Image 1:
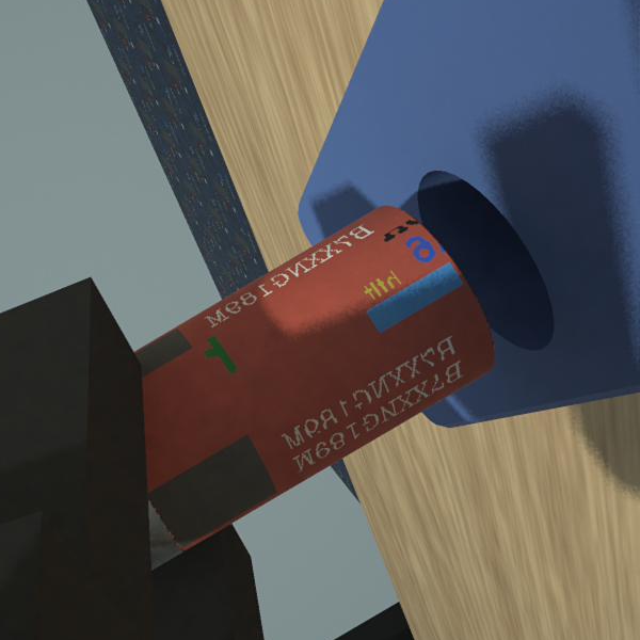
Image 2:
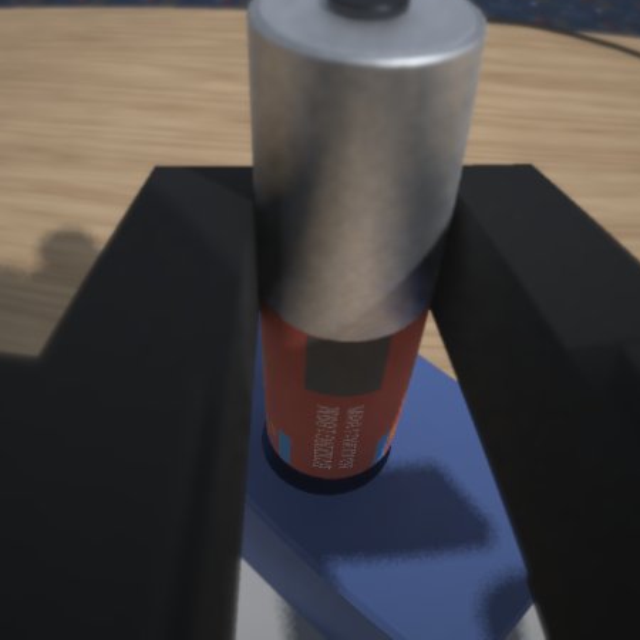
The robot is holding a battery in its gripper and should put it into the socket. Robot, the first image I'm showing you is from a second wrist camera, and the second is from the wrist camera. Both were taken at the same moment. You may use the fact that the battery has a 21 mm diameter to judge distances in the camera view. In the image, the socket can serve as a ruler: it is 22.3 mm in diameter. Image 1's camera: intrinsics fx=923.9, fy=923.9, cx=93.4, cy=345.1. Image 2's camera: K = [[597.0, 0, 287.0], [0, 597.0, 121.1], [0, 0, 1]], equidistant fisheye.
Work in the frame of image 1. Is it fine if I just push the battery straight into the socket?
Yes. It's lined up and straight, so push it straight in.
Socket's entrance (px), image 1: [481, 261]
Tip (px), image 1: [433, 288]
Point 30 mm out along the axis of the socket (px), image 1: [240, 403]
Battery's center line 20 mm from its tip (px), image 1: [272, 383]
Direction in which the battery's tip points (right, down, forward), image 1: [0.86, -0.51, -0.01]
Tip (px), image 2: [331, 422]
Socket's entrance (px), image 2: [326, 437]
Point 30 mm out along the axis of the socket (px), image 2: [338, 336]
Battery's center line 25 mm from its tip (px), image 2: [341, 333]
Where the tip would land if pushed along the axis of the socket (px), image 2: [329, 438]
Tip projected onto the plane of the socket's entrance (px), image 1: [481, 259]
